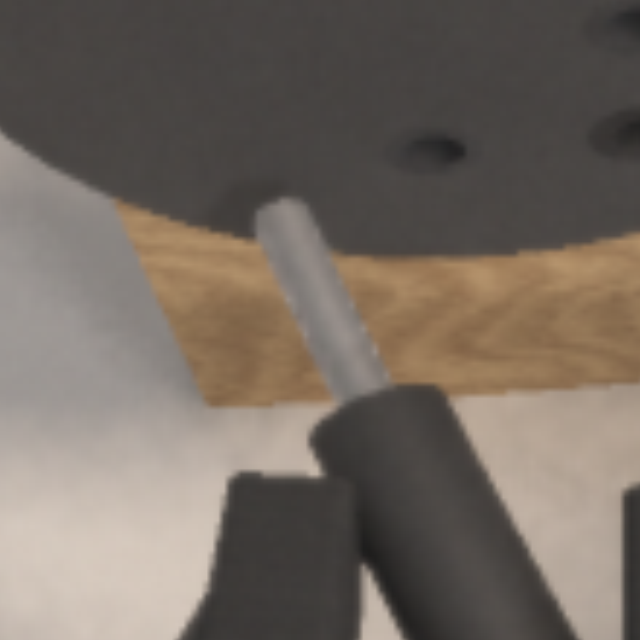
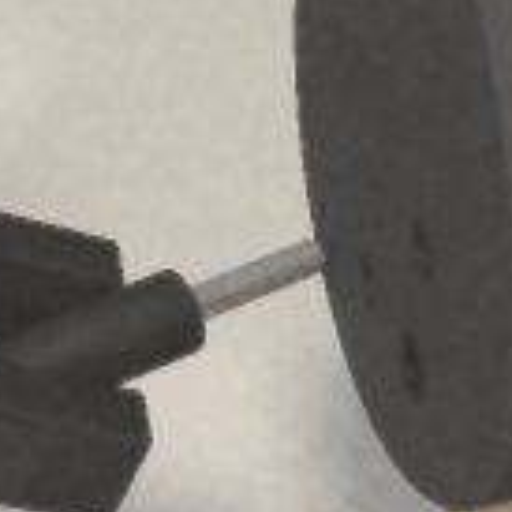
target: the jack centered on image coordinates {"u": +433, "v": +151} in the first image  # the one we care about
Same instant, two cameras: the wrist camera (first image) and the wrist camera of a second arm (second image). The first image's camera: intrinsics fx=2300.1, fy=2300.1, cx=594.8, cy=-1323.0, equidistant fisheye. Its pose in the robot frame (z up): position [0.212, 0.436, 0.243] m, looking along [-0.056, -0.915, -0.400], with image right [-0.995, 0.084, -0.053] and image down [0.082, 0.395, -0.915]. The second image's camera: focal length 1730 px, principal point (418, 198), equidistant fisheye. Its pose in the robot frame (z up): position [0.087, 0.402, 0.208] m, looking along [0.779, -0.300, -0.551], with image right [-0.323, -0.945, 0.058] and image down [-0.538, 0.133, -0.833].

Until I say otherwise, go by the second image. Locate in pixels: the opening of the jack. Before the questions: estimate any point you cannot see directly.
(369, 285)
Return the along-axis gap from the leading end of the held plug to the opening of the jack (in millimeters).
2.4
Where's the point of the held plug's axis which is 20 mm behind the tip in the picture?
(165, 317)
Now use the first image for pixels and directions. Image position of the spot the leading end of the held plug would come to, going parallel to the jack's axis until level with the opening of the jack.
(276, 181)
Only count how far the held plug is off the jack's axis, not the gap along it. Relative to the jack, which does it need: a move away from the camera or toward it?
toward
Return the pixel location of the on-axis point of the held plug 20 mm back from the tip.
(389, 445)
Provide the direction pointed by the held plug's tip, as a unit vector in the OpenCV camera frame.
[-0.43, -0.34, 0.83]
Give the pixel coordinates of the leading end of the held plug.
(276, 210)
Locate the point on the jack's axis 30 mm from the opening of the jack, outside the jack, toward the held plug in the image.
(455, 548)
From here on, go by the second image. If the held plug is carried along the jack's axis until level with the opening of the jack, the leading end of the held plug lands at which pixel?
(338, 250)
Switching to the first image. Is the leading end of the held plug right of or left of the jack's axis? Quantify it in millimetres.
10.6 mm left
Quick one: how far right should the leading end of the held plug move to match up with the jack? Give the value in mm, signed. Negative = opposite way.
10.6
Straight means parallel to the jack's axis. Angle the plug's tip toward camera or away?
toward
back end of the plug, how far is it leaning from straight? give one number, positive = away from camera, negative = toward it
-2°
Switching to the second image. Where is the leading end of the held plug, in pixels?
(317, 253)
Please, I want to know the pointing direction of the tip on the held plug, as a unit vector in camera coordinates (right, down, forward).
[0.77, -0.32, 0.56]
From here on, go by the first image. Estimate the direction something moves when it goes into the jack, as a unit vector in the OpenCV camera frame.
[-0.08, -0.40, 0.91]
